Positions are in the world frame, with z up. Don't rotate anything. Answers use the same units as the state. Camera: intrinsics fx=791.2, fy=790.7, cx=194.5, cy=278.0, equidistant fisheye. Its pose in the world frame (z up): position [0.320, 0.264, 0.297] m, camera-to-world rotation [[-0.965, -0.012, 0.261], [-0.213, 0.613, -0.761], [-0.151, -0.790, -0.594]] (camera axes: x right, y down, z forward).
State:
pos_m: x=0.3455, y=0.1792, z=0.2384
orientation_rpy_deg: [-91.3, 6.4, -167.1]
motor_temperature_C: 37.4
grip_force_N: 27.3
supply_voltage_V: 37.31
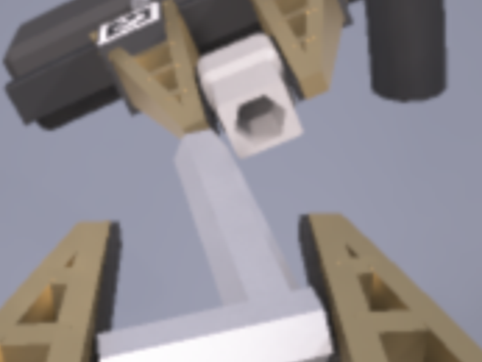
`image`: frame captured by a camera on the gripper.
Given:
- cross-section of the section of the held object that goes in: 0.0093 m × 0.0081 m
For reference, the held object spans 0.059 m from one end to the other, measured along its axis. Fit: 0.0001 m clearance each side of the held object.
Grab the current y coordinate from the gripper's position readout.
0.1792

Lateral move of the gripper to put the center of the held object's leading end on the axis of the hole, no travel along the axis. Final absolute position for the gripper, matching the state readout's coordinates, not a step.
x=0.3351, y=0.1759, z=0.2413
